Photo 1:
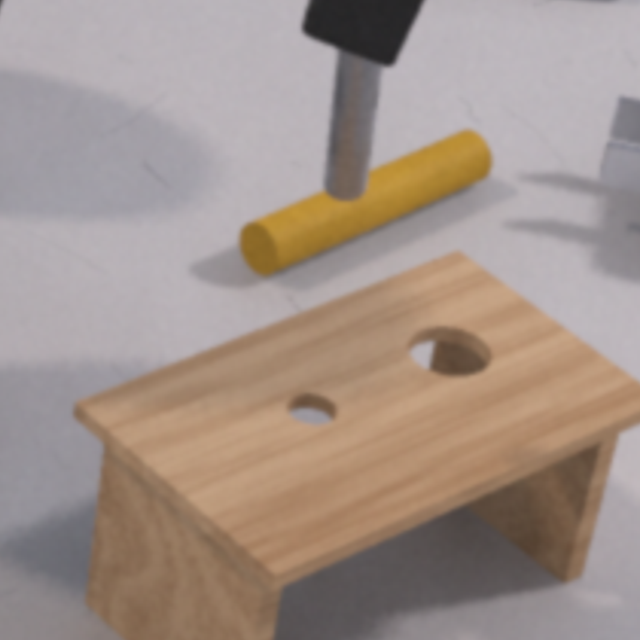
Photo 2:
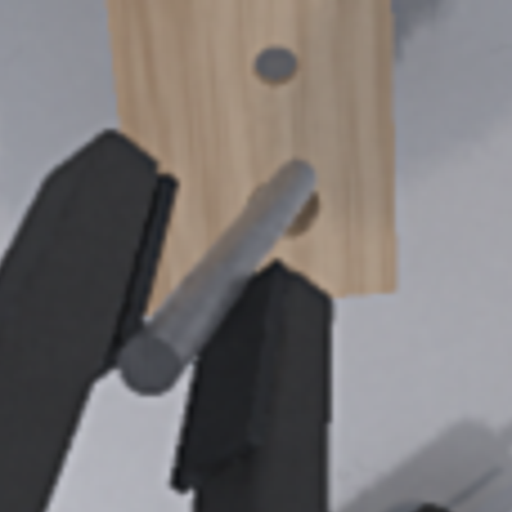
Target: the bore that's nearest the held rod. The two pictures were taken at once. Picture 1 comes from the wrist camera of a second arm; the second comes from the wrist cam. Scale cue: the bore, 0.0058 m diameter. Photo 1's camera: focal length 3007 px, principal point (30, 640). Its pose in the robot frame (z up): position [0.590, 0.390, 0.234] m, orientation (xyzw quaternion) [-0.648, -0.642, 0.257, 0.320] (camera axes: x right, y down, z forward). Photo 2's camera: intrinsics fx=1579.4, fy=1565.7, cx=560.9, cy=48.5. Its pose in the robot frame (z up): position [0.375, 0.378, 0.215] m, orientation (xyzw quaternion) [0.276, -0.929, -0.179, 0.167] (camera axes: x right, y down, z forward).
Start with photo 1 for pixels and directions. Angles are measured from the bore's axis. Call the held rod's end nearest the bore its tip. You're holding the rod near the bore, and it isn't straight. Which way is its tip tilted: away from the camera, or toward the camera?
away

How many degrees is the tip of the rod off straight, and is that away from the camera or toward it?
21°, away from the camera

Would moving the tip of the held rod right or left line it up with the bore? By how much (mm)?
right, 0.7 mm

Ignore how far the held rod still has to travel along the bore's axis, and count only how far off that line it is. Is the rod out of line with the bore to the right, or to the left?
left
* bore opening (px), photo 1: (312, 408)
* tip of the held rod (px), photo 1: (345, 183)
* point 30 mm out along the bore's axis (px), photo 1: (351, 186)
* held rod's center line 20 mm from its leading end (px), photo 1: (359, 65)
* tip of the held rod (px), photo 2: (296, 179)
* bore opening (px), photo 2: (275, 66)
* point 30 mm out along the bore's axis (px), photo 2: (289, 181)
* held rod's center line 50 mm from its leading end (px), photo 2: (183, 322)
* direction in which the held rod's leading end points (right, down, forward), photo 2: [0.02, -0.15, 0.99]
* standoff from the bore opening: 30.1 mm
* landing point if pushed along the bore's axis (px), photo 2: (281, 64)
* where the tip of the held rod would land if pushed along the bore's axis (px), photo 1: (306, 406)
